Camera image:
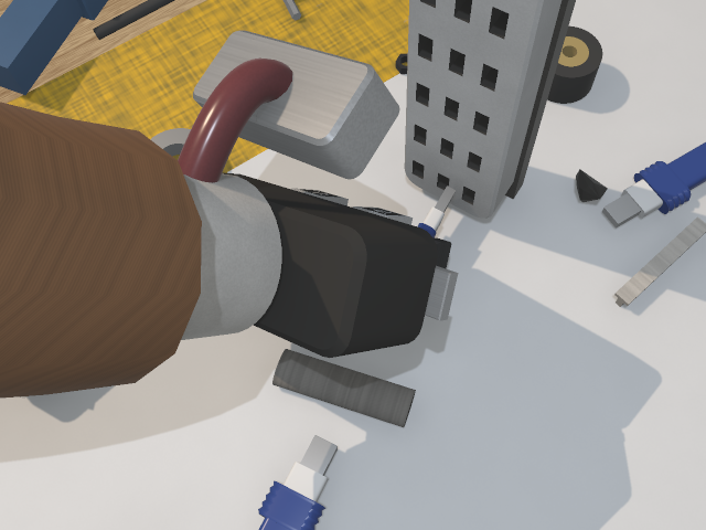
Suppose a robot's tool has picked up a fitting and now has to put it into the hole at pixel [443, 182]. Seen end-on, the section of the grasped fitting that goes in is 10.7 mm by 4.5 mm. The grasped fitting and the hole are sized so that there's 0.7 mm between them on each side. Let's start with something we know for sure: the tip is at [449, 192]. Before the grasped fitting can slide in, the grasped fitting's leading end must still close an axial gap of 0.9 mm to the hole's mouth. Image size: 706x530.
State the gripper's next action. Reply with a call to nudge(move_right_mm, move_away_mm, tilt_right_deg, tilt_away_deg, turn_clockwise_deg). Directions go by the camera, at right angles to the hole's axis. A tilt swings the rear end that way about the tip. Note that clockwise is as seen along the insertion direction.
nudge(-5.0, -2.6, -3, -3, -8)

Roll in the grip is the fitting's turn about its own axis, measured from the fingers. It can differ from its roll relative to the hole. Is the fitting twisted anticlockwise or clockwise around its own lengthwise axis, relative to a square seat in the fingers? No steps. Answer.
clockwise

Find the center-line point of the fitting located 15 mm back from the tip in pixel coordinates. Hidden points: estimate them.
[434, 218]

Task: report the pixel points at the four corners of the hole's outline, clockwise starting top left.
[438, 172], [449, 178], [447, 192], [436, 186]

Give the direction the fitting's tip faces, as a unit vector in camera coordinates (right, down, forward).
[0.50, -0.82, 0.29]

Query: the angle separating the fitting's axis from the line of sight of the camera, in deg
65.3 degrees

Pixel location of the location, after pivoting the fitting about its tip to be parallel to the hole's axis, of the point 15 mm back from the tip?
[433, 216]

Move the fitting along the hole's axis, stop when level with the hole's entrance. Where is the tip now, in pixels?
[450, 190]
